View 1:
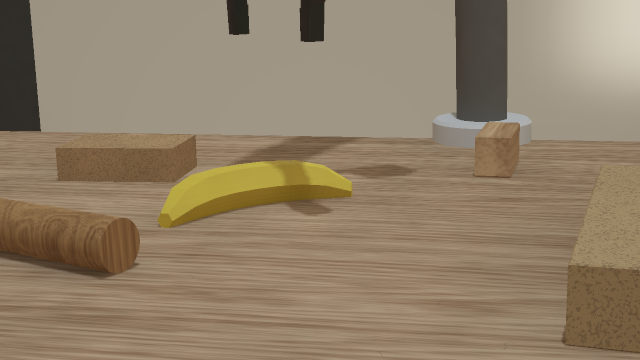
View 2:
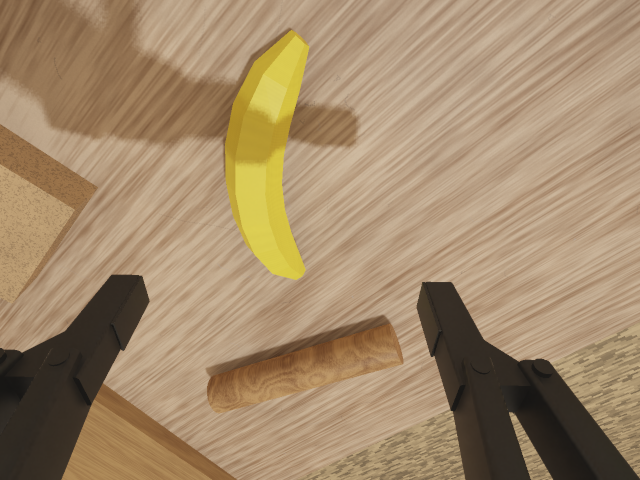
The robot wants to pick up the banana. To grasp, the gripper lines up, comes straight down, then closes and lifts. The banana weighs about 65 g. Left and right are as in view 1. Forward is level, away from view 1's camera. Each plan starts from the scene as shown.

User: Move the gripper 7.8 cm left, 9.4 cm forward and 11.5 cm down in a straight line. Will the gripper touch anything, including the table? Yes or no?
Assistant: Yes

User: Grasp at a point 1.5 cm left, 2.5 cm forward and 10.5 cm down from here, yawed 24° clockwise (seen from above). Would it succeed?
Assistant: Yes

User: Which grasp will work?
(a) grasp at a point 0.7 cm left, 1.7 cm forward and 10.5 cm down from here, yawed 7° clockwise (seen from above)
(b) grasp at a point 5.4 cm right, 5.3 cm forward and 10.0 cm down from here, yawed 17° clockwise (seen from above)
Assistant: (a)

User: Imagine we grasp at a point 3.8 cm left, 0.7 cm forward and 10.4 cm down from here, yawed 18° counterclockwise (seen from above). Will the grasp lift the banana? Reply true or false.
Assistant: true

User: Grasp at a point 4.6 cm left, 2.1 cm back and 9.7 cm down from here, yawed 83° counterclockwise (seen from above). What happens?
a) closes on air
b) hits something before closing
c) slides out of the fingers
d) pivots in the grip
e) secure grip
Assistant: c

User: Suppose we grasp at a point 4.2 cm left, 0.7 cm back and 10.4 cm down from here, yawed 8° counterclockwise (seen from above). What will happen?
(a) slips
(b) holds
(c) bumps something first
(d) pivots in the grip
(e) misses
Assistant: b

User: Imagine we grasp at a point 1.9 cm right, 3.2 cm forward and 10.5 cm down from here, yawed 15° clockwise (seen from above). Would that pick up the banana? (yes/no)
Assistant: yes

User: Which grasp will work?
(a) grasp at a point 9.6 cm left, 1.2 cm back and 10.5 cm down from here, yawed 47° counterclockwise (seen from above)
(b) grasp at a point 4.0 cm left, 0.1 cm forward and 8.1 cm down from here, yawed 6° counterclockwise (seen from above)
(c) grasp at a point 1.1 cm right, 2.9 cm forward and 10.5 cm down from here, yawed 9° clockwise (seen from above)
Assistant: (c)

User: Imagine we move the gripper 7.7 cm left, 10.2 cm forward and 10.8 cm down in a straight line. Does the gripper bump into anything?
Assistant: Yes
